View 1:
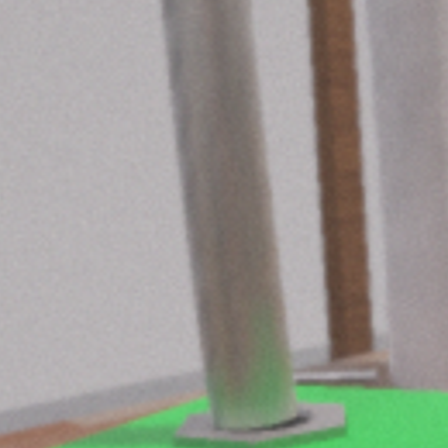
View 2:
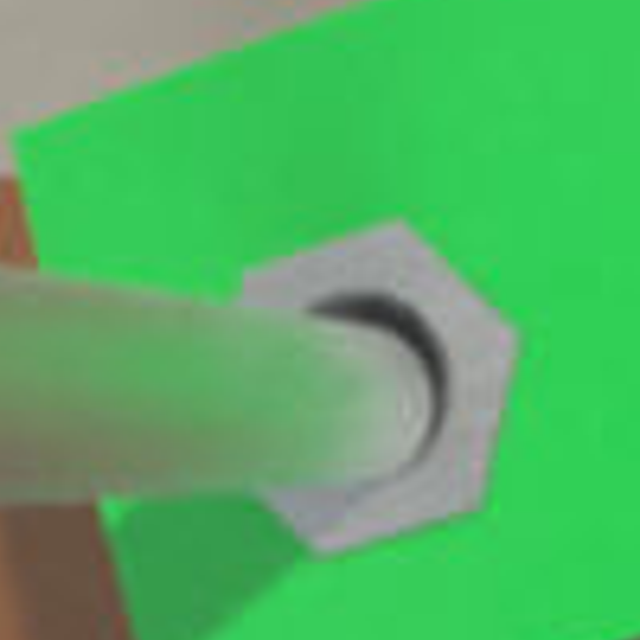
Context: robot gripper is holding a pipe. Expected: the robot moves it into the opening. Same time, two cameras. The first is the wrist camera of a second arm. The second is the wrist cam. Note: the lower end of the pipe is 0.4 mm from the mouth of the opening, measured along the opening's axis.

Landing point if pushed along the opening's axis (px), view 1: (255, 421)
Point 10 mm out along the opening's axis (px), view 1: (256, 348)
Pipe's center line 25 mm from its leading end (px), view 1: (231, 238)
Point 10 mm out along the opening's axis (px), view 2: (318, 379)
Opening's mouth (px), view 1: (262, 419)
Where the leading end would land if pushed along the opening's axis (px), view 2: (358, 405)
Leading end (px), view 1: (254, 418)
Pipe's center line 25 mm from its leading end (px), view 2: (233, 398)
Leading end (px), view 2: (356, 404)
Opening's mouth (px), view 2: (358, 387)
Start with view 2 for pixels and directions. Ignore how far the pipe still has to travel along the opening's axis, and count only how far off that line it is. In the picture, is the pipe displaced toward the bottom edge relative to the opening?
Yes
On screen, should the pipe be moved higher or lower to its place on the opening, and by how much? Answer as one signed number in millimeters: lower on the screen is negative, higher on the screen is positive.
+1 mm
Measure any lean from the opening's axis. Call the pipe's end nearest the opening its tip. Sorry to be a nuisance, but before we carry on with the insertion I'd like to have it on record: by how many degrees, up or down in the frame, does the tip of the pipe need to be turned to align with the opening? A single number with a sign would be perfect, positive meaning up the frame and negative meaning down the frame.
-2°
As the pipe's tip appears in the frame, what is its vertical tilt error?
Tip tilted up
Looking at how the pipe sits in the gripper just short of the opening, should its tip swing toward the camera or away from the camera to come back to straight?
Its tip should swing 2° away from the camera.
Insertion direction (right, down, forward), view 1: [0.06, 0.98, 0.18]
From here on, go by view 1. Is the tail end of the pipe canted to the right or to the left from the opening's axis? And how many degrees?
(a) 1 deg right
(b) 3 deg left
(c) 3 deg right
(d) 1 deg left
b
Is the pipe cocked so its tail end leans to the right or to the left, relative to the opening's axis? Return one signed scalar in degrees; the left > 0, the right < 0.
+3
